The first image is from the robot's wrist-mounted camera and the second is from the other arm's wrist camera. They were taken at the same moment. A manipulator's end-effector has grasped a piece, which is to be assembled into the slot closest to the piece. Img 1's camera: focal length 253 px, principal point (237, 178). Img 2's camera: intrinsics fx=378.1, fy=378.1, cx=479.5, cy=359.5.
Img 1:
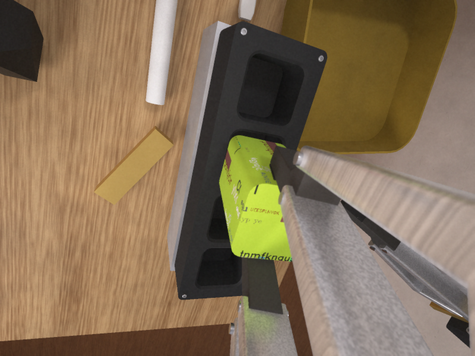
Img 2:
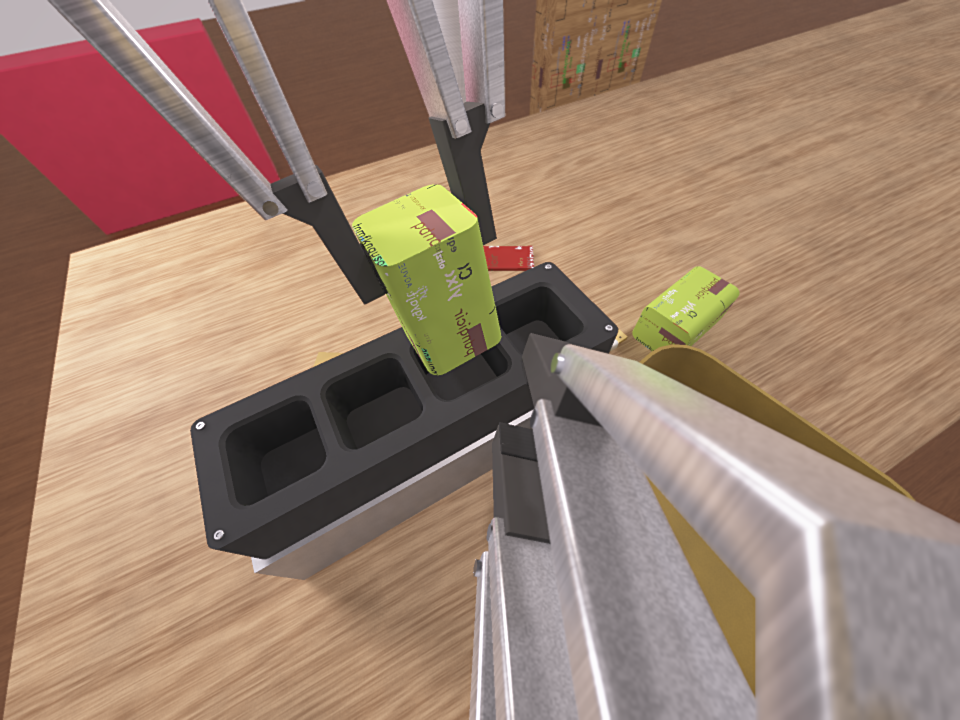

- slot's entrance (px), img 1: (253, 161)
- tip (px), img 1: (252, 167)
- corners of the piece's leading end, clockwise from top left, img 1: (231, 133), (289, 145), (270, 196), (217, 188)
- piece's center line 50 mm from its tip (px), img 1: (271, 205)
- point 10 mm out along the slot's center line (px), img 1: (258, 166)
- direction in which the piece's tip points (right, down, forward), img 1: [-0.15, -0.45, 0.88]
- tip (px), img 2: (452, 334)
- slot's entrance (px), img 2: (459, 355)
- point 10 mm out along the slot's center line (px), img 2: (458, 345)
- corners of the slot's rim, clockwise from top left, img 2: (408, 345), (474, 314), (513, 366), (442, 403)
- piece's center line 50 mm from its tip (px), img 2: (425, 258)
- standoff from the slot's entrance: 13.4 mm
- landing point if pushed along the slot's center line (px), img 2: (454, 348)
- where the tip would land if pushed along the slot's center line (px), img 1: (246, 161)
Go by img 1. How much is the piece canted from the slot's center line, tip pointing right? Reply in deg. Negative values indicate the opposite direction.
9
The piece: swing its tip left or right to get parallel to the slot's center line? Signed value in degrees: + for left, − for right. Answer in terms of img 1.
9
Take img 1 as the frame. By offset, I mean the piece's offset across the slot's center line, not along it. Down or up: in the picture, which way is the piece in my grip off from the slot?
up
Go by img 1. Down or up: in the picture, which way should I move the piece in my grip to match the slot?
down
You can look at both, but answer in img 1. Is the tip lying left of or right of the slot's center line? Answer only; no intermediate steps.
left
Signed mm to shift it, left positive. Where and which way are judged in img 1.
-5.8 mm
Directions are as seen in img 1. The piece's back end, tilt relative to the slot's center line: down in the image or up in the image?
down
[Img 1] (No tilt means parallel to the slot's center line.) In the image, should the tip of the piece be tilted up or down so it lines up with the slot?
down
